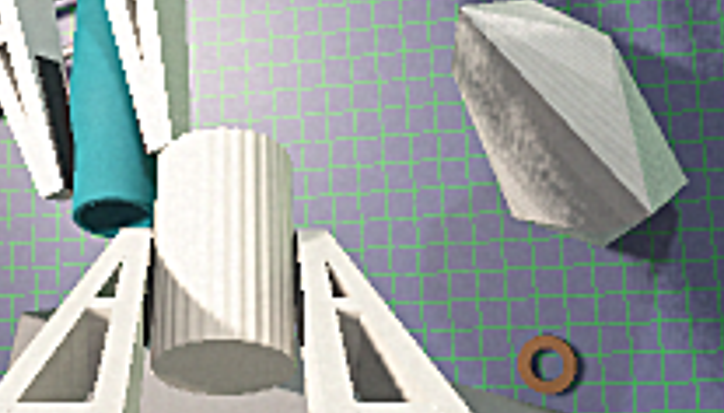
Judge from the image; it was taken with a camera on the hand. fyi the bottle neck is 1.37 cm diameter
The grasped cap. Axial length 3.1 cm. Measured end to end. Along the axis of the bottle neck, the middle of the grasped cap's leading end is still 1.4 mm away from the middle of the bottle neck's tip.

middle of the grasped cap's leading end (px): [224, 163]
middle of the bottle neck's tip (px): [115, 218]
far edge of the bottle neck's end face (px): [115, 239]
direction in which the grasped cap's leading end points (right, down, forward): [0.00, -0.82, 0.57]
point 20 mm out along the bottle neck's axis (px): [108, 339]
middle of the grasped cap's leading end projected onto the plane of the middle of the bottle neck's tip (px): [224, 154]
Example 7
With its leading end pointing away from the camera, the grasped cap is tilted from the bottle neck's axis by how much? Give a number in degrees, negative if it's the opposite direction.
0.0
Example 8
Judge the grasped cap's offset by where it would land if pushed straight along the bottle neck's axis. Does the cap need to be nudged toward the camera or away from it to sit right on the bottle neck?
Away from it
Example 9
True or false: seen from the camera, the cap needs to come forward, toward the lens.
False
